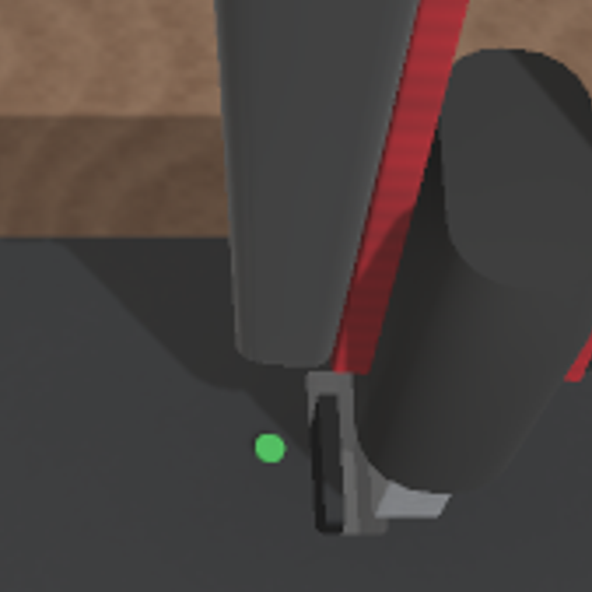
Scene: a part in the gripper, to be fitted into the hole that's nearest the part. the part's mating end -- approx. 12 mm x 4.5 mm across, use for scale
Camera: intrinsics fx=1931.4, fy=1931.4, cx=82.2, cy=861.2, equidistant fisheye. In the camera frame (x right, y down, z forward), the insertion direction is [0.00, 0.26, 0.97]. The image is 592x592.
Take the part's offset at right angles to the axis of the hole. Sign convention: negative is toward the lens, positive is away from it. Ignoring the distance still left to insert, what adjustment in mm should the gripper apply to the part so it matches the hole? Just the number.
-1.3

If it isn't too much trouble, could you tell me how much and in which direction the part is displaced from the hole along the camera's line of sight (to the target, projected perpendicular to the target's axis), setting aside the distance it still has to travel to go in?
1.3 mm away from the camera

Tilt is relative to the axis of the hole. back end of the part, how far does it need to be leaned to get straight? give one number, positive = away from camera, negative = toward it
+8°

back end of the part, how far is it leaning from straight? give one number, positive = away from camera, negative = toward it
-8°

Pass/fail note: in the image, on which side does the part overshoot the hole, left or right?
Right

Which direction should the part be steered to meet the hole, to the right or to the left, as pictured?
It should be steered to the left.
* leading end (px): [401, 431]
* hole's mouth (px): [346, 450]
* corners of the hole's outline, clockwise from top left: [306, 370], [375, 371], [387, 534], [315, 533]
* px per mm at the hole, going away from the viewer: 13.0
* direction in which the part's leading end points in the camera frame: [0.00, 0.12, 0.99]
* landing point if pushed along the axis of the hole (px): [396, 448]
